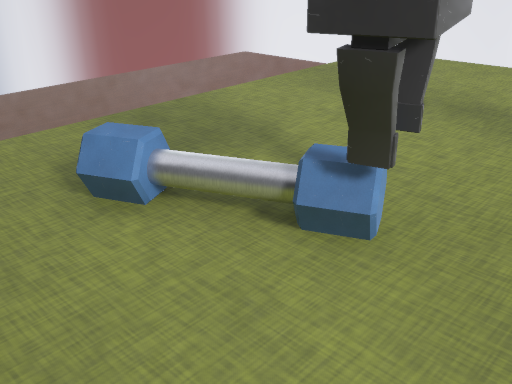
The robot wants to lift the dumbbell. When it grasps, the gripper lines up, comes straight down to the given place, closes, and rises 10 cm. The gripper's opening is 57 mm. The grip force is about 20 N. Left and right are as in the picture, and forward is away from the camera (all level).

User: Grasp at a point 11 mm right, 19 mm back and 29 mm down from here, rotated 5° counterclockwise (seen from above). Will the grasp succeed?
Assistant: No.
